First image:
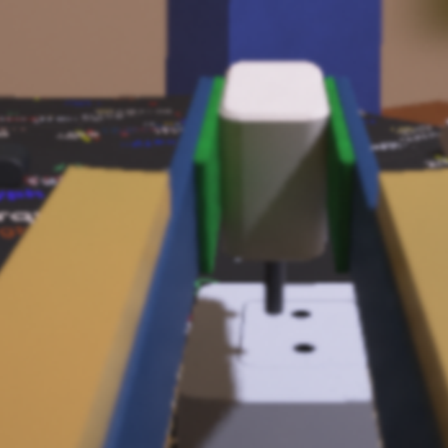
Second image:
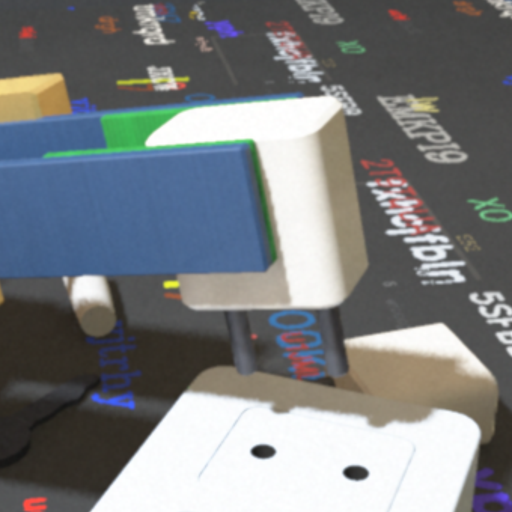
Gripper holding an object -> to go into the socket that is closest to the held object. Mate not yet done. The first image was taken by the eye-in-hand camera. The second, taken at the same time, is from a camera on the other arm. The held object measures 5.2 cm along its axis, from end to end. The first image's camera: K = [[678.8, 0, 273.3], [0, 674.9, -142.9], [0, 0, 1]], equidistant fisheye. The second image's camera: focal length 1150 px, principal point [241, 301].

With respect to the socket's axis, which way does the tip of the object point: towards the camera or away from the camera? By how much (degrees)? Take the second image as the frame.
Towards, 4°

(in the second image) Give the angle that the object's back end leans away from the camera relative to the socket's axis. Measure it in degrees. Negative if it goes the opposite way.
+4

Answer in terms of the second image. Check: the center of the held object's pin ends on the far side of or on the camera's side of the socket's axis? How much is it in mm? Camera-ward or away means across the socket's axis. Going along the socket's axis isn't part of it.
Far side, 9 mm

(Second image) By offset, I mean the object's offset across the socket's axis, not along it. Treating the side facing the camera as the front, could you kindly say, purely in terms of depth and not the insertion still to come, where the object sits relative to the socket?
Behind it

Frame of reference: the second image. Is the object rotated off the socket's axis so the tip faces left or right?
Right

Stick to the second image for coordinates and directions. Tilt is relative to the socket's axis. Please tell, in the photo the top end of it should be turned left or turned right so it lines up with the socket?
right

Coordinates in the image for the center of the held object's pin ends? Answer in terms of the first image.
[273, 287]

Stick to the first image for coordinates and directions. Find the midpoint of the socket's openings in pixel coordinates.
[302, 330]

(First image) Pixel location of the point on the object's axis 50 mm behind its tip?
[273, 92]

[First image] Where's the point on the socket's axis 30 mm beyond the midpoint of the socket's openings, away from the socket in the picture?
[305, 221]

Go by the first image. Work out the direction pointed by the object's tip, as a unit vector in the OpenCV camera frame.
[0.00, 1.00, 0.00]

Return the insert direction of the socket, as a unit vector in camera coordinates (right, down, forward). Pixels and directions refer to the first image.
[-0.01, 0.98, -0.21]

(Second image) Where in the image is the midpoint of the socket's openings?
[309, 462]

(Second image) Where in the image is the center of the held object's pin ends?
[292, 372]

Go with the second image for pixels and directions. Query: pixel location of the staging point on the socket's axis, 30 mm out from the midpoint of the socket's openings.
[313, 329]

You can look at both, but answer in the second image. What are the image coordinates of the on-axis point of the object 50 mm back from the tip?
[244, 126]

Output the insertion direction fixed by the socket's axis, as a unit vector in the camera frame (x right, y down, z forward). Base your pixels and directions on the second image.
[0.00, 0.88, 0.48]

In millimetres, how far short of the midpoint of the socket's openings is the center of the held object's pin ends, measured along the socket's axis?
15 mm

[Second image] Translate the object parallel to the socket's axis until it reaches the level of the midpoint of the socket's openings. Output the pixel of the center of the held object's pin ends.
[291, 435]

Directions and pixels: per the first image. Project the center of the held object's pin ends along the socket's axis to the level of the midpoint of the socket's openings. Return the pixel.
[273, 341]

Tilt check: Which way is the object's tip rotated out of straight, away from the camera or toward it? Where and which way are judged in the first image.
The tip is rotated 12° away from the camera.
